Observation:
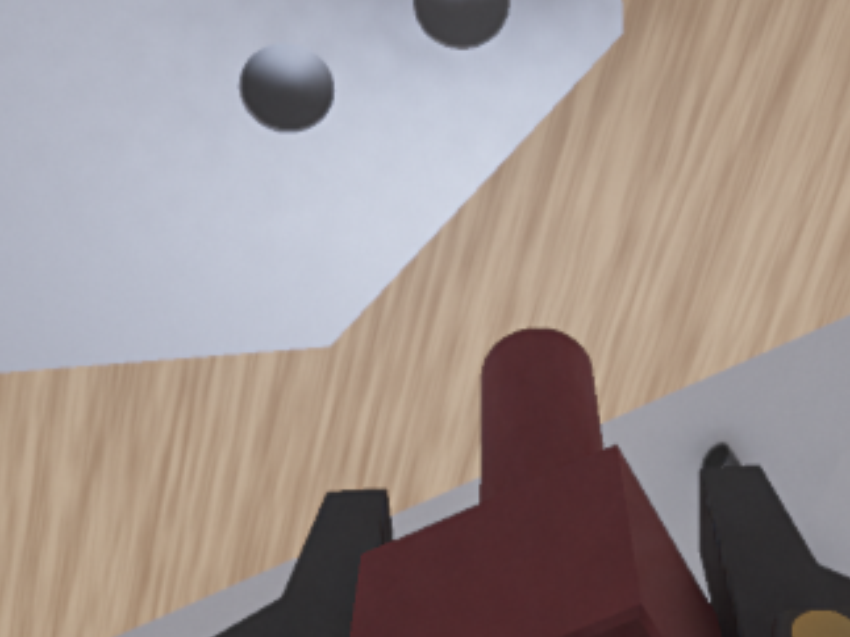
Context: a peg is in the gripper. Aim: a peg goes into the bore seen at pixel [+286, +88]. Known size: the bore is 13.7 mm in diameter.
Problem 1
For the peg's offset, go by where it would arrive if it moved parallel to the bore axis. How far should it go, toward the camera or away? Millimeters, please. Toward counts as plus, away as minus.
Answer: +7 mm

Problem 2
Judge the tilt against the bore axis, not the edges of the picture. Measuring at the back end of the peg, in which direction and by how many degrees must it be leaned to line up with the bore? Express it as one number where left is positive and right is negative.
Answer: -2°

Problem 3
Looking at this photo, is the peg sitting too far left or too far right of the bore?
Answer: It's sitting too far right.
